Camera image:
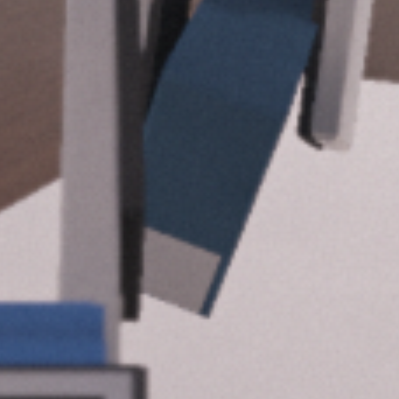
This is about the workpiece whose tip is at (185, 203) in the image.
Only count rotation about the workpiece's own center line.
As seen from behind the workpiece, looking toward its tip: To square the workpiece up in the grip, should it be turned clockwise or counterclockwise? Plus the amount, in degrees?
clockwise, 19°
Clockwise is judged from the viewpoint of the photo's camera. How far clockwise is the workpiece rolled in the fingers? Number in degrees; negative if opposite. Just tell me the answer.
19
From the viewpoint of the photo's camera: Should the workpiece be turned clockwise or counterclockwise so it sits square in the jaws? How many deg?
counterclockwise, 19°
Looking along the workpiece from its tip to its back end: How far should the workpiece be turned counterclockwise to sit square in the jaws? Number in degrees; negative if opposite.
19
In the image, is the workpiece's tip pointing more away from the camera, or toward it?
toward
